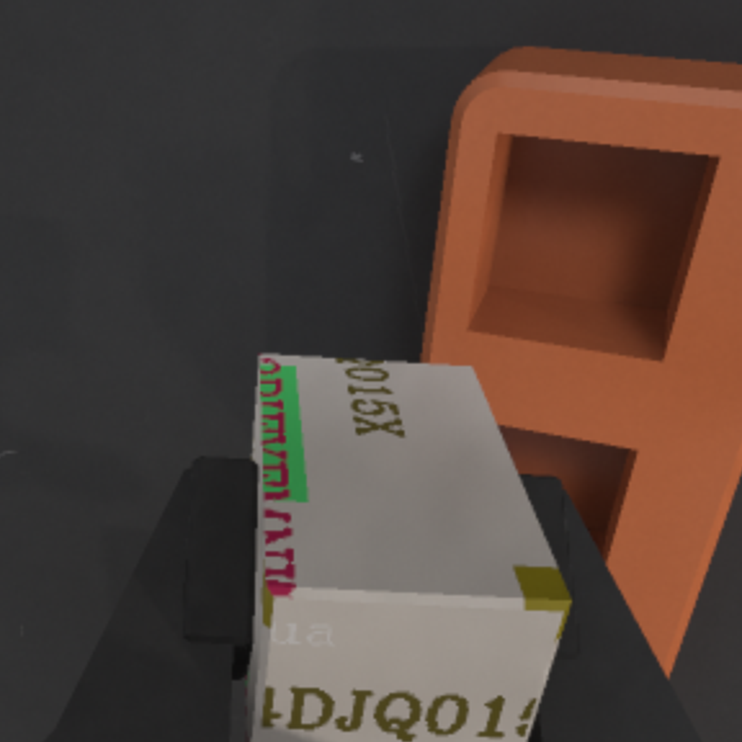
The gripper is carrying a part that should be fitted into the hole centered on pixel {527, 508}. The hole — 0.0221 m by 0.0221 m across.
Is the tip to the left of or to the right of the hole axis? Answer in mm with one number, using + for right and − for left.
-20

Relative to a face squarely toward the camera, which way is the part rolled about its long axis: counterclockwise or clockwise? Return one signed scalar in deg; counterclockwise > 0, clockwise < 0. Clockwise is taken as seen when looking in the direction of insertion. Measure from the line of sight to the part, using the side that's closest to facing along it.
-16

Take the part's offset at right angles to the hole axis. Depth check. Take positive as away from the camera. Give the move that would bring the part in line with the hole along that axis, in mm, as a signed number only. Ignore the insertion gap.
+15

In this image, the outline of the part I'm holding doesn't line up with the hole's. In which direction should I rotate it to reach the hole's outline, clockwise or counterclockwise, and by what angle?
Counterclockwise, 3°.

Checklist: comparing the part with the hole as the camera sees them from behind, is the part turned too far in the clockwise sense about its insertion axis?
Yes

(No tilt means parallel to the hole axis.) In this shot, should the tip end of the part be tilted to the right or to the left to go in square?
It should be tilted to the right.

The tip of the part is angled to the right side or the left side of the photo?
It is angled to the left side.
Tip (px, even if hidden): (352, 450)
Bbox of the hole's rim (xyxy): [431, 416, 638, 596]
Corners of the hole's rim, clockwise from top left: (453, 416), (638, 450), (597, 596), (431, 559)
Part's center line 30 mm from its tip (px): (386, 646)
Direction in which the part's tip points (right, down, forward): [-0.01, -0.58, 0.81]
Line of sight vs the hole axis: 32°
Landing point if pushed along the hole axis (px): (411, 348)
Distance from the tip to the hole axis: 26 mm
